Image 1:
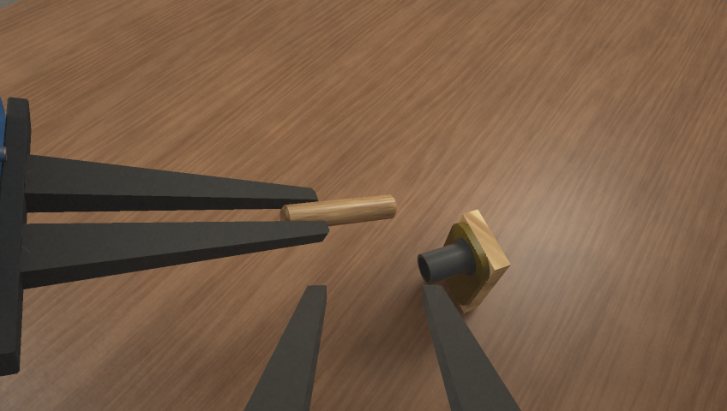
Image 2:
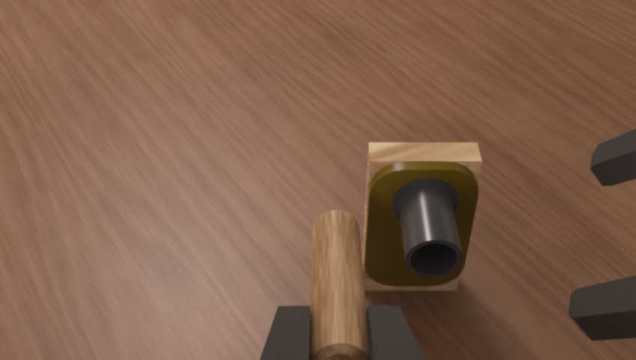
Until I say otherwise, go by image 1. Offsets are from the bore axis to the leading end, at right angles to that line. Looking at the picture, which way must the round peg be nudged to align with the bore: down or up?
Down
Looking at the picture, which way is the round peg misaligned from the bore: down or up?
Up
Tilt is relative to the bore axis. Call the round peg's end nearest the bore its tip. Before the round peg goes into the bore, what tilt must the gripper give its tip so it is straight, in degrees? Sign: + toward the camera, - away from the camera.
+14°
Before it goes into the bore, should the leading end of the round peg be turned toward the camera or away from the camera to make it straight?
toward
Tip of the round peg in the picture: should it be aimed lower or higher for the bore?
higher
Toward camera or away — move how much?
7.7 mm away from the camera.
